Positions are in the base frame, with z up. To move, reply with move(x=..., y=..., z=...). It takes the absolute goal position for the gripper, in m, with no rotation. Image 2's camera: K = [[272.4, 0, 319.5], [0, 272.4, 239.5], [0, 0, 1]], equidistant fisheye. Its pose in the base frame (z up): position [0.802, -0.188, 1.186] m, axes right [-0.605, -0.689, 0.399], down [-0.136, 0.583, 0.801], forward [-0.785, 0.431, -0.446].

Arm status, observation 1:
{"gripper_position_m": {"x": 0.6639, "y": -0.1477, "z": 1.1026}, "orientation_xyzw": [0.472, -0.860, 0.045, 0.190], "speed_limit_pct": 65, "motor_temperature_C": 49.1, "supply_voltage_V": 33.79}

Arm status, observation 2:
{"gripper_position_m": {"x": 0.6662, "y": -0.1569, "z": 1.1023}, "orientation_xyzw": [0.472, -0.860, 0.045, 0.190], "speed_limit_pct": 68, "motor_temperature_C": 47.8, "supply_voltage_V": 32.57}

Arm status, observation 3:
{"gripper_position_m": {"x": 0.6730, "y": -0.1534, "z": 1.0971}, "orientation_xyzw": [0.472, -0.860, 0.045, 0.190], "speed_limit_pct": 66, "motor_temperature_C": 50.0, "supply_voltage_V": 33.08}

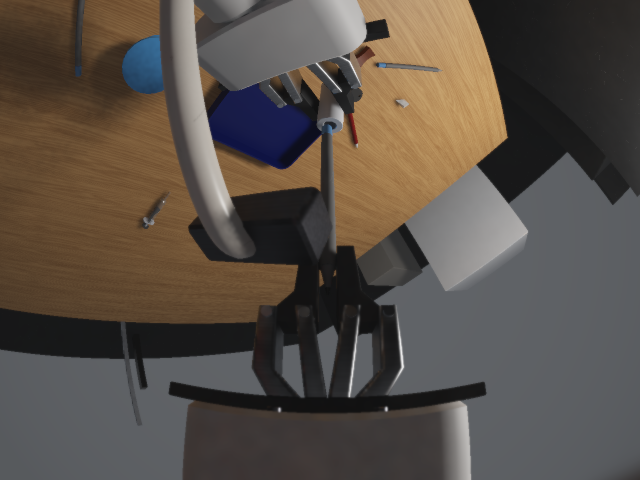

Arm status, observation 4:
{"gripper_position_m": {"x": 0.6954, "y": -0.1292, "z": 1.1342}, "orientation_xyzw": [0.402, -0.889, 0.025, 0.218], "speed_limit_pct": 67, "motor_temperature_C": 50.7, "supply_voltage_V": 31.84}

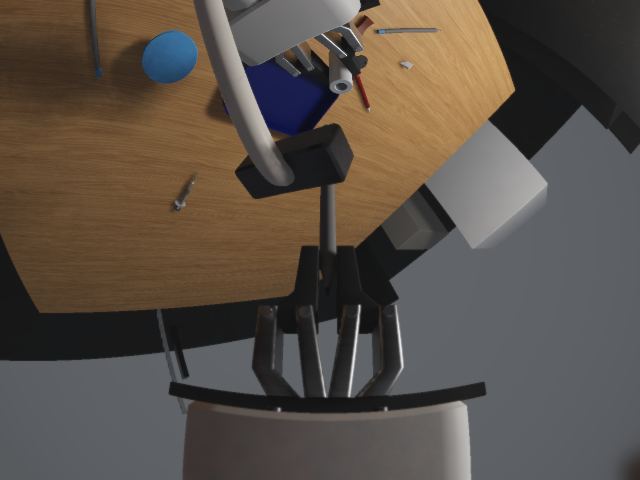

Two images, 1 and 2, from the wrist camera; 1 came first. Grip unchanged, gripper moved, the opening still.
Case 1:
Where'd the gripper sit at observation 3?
{"x": 0.6730, "y": -0.1534, "z": 1.0971}
